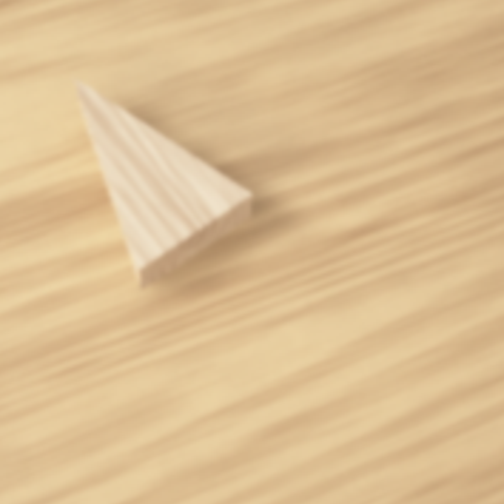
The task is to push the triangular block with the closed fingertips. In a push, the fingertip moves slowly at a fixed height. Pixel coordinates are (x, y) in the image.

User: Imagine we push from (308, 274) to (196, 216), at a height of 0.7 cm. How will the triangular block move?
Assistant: It slides along with almost no turn.

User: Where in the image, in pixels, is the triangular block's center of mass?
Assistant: (154, 189)
